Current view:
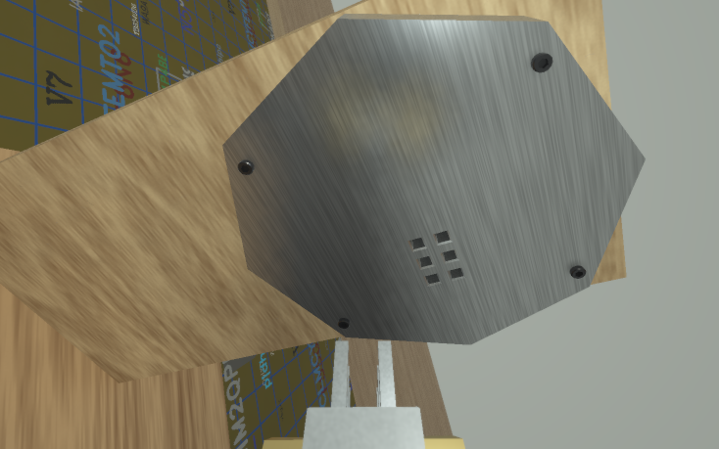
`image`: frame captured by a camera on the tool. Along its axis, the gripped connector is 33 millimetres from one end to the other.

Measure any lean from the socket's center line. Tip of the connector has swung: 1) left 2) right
1
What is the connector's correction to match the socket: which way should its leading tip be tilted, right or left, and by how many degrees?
Right, 4 degrees
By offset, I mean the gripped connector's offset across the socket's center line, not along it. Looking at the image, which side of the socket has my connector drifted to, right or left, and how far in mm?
Left, 20.0 mm
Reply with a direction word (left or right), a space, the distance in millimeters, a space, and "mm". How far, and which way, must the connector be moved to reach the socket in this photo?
right 20.0 mm
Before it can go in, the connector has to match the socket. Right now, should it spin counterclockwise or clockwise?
counterclockwise
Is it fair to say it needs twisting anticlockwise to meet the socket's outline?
Yes
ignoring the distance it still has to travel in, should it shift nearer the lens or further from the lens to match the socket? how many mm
further from the lens, 11.2 mm
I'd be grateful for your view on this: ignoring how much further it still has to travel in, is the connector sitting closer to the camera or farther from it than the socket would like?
closer
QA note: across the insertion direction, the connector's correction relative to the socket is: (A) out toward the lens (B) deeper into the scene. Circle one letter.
B
